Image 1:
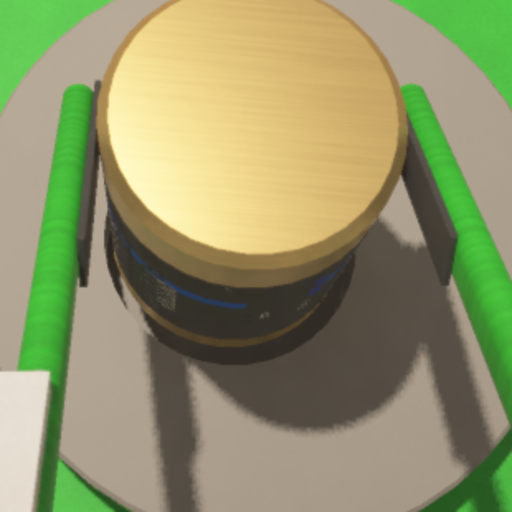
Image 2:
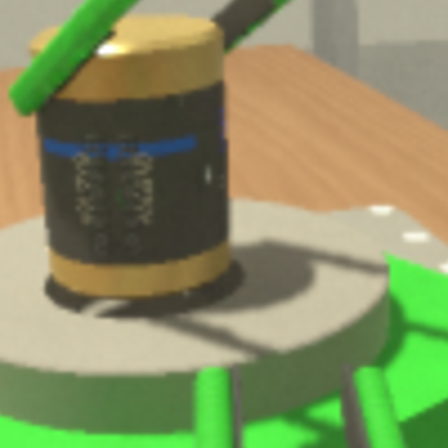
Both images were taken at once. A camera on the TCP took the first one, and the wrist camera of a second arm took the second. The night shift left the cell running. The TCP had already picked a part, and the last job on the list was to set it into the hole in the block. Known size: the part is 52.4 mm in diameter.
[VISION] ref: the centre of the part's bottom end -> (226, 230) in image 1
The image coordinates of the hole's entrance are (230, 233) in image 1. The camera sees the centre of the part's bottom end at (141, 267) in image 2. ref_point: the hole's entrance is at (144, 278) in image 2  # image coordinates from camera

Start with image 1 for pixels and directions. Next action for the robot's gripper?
It's lined up and straight, so guide it straight in.
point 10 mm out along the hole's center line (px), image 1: (233, 221)
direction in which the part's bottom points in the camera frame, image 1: [-0.03, 0.47, 0.88]
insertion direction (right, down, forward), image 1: [-0.03, 0.47, 0.88]
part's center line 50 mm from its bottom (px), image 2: (129, 97)
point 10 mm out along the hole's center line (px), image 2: (141, 246)
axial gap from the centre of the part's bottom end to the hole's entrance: 3.9 mm
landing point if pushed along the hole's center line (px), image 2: (142, 279)
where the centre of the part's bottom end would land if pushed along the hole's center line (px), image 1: (225, 235)
